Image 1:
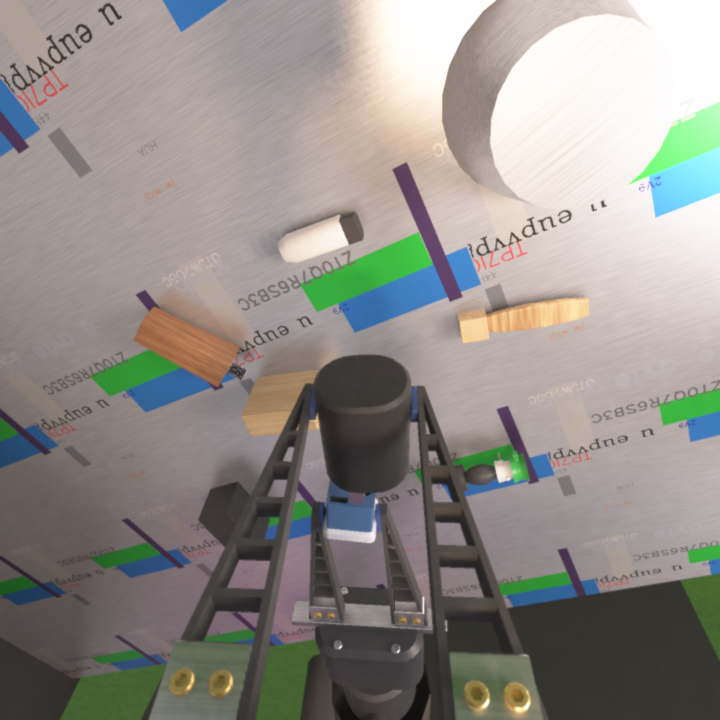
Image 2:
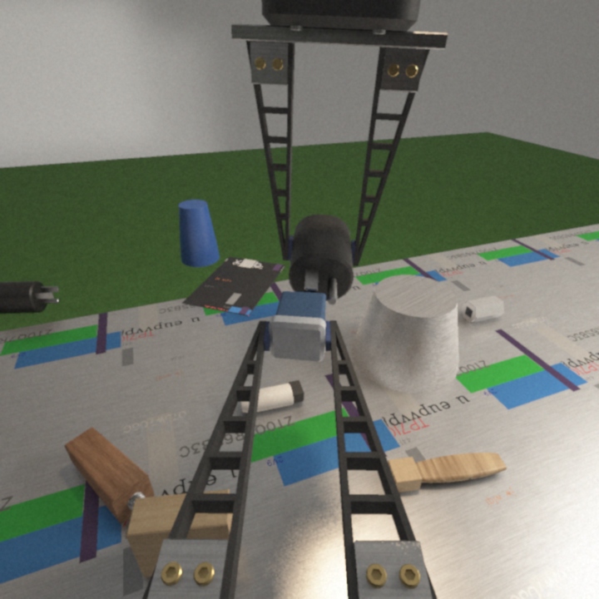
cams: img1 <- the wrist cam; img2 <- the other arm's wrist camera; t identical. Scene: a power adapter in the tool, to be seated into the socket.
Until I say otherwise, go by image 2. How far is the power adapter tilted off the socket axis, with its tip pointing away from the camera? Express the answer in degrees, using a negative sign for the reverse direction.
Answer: 1
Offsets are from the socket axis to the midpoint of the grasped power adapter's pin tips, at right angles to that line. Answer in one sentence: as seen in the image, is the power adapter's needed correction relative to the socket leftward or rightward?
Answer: Its needed correction is leftward.
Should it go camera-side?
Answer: No.
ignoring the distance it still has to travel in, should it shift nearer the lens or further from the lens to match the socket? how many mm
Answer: further from the lens, 3 mm
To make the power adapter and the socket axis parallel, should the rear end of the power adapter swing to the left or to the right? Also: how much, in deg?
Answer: 5° right
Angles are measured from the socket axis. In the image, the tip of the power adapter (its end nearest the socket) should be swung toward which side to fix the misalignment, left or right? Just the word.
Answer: left
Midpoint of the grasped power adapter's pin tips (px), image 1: (369, 489)
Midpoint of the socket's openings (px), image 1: (352, 488)
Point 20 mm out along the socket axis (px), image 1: (352, 459)
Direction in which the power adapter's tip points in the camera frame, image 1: [0.05, 0.76, 0.65]
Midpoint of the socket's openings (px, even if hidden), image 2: (303, 307)
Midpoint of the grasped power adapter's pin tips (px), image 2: (320, 300)
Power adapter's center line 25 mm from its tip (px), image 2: (321, 272)
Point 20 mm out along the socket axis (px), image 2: (308, 284)
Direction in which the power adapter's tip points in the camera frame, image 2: [-0.05, 0.61, -0.79]
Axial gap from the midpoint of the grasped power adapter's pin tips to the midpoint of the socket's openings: 4 mm
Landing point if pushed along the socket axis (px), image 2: (319, 305)
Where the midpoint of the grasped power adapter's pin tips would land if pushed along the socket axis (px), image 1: (368, 494)
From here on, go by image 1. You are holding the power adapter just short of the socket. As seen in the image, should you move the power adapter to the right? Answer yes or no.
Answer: No
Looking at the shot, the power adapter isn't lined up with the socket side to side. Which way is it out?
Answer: Right
